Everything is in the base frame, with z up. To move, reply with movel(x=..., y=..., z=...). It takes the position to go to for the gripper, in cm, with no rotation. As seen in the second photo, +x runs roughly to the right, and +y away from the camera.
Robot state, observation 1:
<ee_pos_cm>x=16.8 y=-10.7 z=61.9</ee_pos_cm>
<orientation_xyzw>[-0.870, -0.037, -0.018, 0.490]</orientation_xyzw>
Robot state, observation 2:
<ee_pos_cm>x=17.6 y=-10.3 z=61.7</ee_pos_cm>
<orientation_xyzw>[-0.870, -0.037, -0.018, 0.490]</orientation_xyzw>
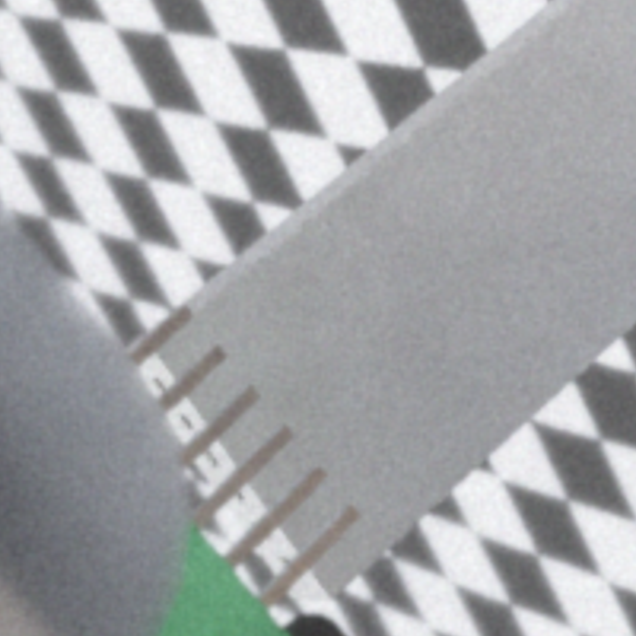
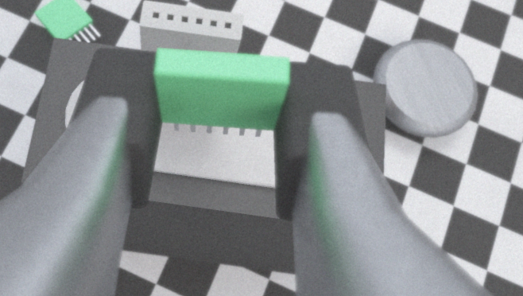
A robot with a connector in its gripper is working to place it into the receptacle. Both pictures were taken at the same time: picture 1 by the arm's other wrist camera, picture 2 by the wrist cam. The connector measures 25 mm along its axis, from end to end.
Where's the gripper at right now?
x=17.6 y=-10.3 z=61.7
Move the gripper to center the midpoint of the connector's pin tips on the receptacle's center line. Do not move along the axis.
movel(x=16.9, y=-8.2, z=61.7)
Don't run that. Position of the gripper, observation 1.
x=16.8 y=-10.7 z=61.9
